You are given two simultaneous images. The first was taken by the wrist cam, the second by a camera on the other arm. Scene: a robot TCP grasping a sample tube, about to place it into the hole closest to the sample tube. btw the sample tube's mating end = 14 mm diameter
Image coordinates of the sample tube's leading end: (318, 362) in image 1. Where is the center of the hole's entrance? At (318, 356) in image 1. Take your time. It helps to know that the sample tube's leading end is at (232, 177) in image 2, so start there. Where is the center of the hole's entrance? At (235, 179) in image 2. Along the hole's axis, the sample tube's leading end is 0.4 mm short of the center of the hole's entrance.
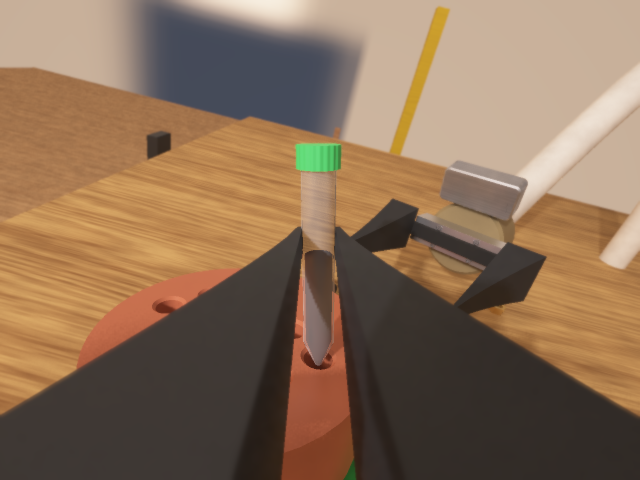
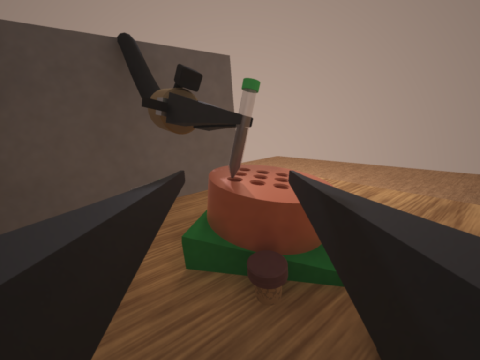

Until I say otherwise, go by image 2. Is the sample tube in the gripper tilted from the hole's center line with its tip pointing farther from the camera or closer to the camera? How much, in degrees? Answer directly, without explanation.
3 deg closer

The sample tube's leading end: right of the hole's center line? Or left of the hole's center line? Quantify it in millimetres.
3.2 mm left

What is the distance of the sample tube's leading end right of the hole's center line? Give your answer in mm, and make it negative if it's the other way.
-3.2

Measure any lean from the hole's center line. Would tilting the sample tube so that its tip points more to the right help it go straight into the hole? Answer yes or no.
yes

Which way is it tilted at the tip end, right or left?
left

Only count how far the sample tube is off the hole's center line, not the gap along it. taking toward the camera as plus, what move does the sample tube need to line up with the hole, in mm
+3.8 mm

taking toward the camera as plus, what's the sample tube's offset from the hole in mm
-3.8 mm
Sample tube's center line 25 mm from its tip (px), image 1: (318, 317)
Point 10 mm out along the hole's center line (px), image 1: (321, 339)
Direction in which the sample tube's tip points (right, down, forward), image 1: [0.00, 0.95, 0.33]
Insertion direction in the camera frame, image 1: [-0.12, 0.92, 0.36]
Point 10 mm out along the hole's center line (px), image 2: (235, 170)
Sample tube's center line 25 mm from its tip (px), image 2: (236, 155)
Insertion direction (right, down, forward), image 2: [-0.08, 0.96, 0.28]
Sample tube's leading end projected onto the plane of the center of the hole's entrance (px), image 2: (232, 177)
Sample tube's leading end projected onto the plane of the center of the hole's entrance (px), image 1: (318, 363)
